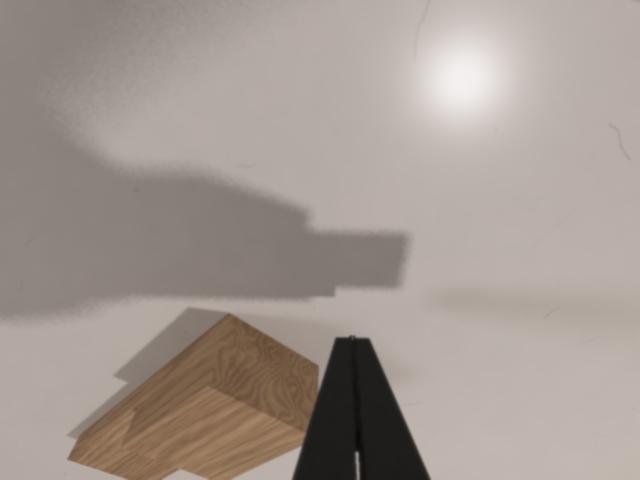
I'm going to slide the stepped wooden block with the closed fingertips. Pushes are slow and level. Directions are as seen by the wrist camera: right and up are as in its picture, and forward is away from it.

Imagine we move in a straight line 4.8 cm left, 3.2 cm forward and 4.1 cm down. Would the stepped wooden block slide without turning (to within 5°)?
Yes

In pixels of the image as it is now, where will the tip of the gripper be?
[236, 417]

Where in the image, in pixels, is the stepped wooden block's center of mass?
[194, 417]
